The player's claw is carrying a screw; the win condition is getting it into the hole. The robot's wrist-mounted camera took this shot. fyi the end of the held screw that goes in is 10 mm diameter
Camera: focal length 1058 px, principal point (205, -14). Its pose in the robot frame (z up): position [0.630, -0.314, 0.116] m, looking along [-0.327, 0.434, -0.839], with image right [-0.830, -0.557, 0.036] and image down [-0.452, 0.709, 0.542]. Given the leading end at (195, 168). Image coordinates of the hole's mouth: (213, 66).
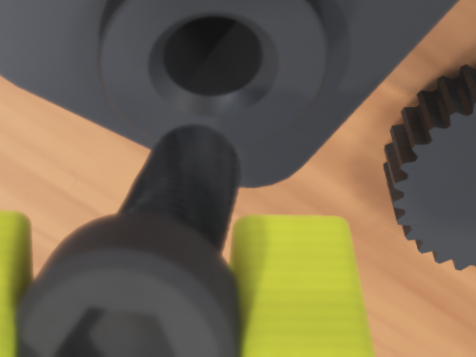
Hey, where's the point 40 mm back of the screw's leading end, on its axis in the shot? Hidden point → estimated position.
(124, 351)
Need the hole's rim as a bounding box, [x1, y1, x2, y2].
[163, 24, 264, 105]
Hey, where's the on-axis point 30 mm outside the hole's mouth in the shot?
(227, 269)
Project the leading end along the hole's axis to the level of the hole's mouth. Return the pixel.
(192, 93)
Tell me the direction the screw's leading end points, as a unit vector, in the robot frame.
[-0.35, 0.27, -0.90]
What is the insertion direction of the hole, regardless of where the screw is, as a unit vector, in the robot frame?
[0.00, 0.00, -1.00]
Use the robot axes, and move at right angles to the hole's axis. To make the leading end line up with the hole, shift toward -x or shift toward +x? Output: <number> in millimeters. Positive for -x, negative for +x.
-0.1
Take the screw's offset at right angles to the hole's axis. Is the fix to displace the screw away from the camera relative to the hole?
No
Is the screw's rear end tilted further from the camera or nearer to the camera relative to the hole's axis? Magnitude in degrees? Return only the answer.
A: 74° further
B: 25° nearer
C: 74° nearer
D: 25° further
B
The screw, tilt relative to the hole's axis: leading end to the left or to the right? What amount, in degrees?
right, 7°
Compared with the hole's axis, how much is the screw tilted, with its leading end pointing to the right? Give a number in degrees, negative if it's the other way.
7
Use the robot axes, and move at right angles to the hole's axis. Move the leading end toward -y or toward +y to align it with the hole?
-y
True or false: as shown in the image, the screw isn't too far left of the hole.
False
